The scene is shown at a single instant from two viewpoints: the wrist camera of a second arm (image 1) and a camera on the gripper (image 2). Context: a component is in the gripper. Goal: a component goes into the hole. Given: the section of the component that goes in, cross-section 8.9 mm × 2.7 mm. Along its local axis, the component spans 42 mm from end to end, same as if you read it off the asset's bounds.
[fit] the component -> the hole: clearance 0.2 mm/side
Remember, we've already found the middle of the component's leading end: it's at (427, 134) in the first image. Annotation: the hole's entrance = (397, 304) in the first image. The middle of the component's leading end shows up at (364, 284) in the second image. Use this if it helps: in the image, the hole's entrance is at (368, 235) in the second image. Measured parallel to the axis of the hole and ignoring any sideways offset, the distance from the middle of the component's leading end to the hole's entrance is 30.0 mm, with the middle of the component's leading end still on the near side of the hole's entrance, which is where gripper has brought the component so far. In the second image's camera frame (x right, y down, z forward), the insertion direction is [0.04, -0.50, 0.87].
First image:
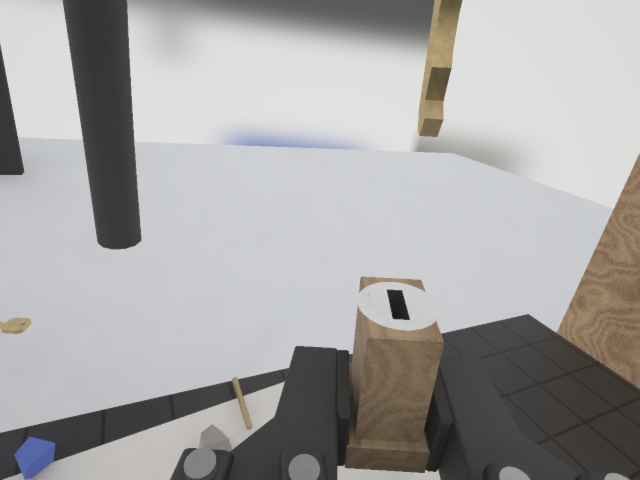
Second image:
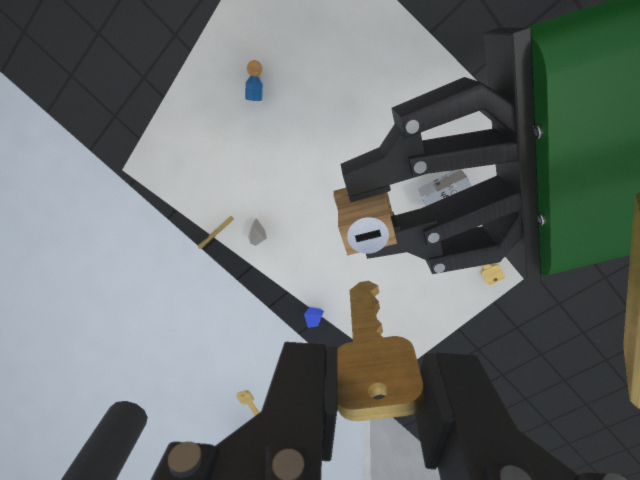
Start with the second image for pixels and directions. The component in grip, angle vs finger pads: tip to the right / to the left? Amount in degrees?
1° left

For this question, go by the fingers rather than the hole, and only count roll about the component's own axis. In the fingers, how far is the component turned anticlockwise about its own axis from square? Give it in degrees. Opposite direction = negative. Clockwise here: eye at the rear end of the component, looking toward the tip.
16

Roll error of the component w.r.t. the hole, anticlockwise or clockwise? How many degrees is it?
5° clockwise

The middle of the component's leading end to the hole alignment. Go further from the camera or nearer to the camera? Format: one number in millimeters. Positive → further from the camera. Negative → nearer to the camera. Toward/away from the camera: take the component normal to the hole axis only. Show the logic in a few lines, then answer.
The second image: tip at (364, 284), hole at (368, 235)
The first image: tip at (427, 134), hole at (397, 304)
Let g be the gap along the axis, d the offset away from the second image's camera, and s the offset to the right in the second image
s ≈ -3.0 mm
In the second image it looks 14.0 mm out along the axis: 0.49 g + 0.87 d + 0.02 s = 14.0
In the first image it looks 26.5 mm out along the axis: 0.83 g - 0.05 d - 0.56 s = 26.5
Solving: g = 29.9 mm, d = -0.7 mm
=> 0.7

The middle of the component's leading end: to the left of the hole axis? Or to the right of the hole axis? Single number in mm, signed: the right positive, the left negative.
-3.0
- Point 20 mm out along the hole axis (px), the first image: (413, 201)
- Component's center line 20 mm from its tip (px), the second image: (370, 333)
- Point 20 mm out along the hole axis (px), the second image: (372, 266)
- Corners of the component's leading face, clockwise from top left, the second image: (359, 282), (368, 280), (370, 287), (361, 289)
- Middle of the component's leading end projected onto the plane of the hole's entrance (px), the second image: (359, 235)
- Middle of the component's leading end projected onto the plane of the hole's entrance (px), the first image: (401, 295)

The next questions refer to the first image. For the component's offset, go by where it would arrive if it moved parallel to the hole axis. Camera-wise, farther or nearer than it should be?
Farther

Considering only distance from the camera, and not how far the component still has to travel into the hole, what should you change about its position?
Move it closer to the camera
